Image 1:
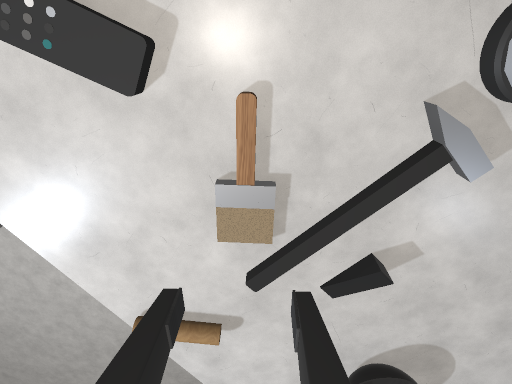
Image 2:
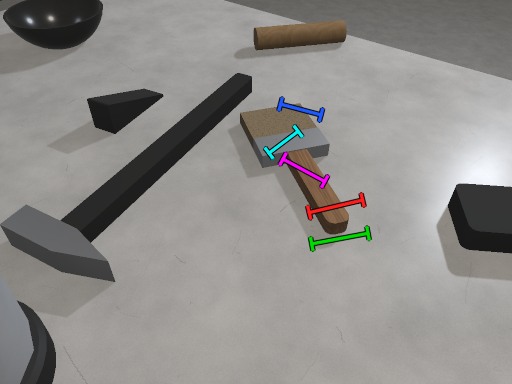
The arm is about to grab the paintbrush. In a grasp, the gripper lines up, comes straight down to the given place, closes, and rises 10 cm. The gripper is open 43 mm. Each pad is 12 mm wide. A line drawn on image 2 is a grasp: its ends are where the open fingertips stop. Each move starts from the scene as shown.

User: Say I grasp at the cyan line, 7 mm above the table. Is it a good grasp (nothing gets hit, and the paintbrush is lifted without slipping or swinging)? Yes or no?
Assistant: No

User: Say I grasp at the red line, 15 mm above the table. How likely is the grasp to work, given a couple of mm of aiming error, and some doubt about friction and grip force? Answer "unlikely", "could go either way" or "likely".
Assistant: unlikely

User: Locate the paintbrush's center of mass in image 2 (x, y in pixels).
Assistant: (292, 149)
